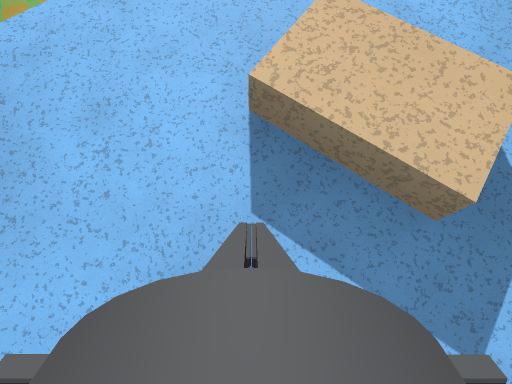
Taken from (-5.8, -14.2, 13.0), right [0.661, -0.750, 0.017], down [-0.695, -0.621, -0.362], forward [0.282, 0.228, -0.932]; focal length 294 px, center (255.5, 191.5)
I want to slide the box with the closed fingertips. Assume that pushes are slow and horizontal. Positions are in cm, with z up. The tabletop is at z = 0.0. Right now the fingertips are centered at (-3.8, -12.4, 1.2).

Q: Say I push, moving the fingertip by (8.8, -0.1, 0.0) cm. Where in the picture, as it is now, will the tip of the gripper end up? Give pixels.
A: (371, 105)

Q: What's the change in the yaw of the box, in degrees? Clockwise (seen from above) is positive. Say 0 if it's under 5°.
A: 0

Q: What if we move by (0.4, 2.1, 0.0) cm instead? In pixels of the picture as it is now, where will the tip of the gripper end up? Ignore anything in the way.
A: (220, 197)

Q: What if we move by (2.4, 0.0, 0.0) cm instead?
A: (288, 195)
